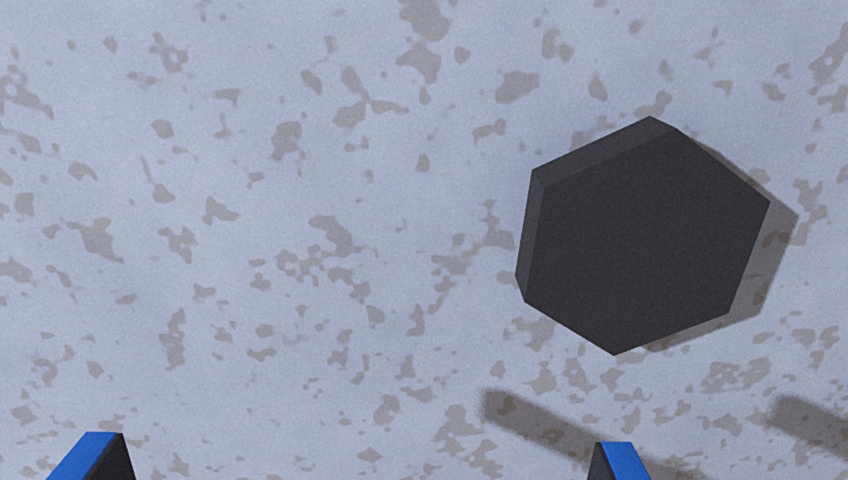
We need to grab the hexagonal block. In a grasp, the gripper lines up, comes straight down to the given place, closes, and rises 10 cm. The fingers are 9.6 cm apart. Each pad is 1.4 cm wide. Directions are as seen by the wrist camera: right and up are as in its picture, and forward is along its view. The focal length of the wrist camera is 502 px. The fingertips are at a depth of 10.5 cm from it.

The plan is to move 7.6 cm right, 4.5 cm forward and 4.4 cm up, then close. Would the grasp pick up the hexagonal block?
Yes.

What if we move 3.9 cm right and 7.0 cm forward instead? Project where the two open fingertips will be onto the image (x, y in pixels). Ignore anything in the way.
[360, 369] and [633, 375]

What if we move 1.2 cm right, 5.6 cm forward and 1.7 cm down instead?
[270, 435] and [569, 441]

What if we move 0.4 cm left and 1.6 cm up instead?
[109, 378] and [568, 387]
